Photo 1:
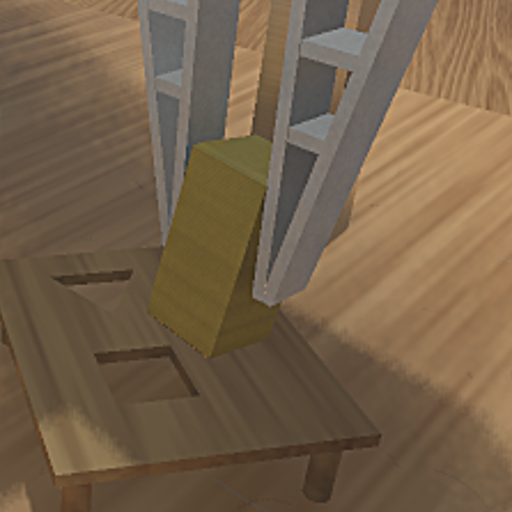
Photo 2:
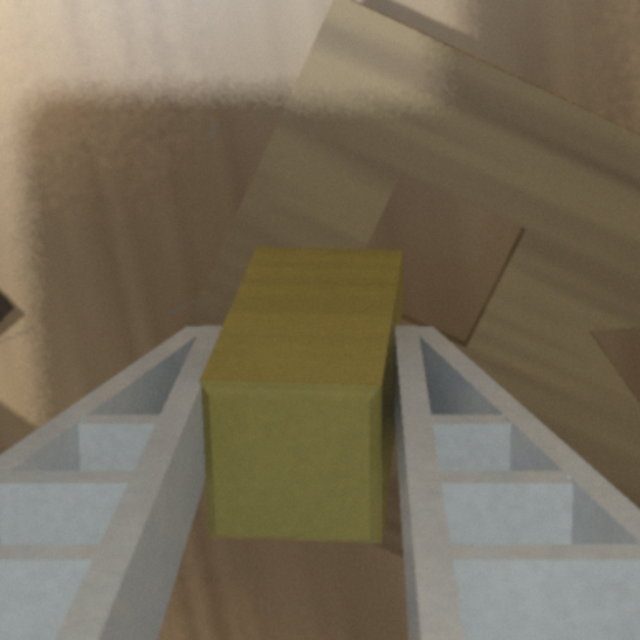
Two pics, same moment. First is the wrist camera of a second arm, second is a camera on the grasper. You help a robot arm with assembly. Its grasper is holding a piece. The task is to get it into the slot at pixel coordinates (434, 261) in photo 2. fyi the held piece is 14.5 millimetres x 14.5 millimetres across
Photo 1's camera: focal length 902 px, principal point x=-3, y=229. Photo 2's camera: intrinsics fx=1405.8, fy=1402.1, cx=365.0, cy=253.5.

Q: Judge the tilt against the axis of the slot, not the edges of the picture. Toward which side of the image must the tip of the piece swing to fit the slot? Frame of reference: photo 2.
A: Left
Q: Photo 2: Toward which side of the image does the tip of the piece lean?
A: Right
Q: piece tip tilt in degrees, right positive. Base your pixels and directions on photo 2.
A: 4
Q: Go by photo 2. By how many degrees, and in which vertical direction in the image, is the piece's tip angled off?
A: 8° up
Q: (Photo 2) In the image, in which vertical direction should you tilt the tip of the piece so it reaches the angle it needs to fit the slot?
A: Down
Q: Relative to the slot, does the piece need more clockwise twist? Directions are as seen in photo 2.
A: Yes.
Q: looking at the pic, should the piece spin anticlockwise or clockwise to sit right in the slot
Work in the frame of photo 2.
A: clockwise
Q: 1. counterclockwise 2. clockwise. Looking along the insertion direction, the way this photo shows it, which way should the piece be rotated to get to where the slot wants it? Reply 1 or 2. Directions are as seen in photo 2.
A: 2
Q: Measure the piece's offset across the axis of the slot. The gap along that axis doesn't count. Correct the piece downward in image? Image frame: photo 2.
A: No
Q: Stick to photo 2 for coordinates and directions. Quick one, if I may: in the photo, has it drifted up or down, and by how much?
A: Down, 1.5 mm
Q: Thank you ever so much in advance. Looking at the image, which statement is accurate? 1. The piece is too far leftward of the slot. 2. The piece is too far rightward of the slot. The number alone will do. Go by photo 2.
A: 1
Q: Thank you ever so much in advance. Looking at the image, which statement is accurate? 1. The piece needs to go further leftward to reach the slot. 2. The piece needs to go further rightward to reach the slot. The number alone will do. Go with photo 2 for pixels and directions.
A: 2
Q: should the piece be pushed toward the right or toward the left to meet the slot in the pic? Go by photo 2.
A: toward the right
